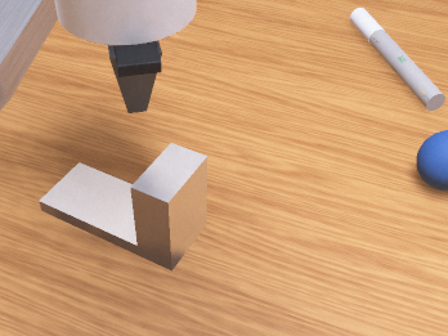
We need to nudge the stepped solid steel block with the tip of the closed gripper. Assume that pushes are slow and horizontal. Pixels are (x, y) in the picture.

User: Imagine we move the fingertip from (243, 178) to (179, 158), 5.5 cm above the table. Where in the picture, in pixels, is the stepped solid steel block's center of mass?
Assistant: (148, 207)

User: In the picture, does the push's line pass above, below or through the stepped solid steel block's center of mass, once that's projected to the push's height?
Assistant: Above it

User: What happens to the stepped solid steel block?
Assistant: It slides, and turns counterclockwise by about 20° (seen from above).
